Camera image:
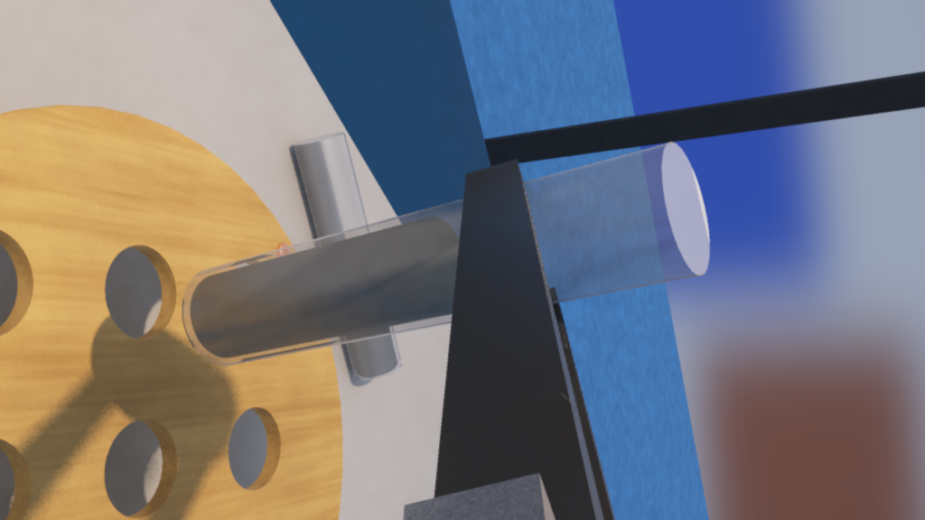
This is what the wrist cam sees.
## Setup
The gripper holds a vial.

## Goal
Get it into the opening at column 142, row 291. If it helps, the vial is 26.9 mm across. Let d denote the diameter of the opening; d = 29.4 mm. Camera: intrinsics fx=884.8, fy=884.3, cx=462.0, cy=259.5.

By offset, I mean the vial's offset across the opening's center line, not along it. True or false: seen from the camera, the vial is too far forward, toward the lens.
True

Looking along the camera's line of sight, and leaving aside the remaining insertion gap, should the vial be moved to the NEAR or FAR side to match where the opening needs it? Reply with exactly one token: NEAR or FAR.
FAR

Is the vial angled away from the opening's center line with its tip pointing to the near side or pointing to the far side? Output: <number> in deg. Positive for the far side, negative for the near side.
5

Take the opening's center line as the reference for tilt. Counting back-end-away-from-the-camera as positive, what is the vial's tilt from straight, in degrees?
-5 degrees

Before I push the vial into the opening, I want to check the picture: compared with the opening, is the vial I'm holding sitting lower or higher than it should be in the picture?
lower
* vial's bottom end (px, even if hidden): (218, 316)
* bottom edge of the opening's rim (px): (145, 339)
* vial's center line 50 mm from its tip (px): (365, 282)
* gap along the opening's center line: 45 mm
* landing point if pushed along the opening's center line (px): (96, 325)
